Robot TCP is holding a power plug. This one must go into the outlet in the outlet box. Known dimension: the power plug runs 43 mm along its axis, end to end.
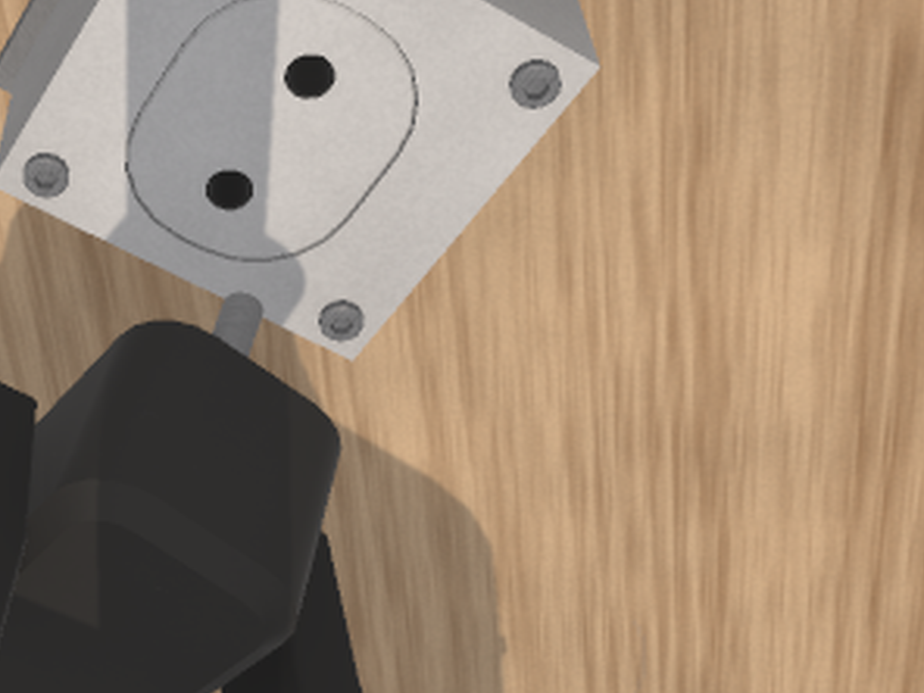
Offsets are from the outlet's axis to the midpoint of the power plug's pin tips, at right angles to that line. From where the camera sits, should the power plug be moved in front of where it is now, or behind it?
in front
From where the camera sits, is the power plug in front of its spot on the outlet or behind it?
behind
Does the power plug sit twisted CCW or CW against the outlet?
It sits twisted 4° CW.
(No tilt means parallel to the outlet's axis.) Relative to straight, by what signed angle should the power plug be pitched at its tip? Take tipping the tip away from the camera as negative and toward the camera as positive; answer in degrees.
-3°
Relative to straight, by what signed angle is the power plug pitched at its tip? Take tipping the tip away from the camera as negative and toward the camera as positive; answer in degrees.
+3°
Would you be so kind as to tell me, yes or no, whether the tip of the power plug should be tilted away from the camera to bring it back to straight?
Yes
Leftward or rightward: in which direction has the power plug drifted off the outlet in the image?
Leftward
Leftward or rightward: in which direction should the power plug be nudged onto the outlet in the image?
Rightward
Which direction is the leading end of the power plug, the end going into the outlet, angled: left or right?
right
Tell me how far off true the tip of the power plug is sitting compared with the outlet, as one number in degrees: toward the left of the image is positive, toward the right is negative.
-12°
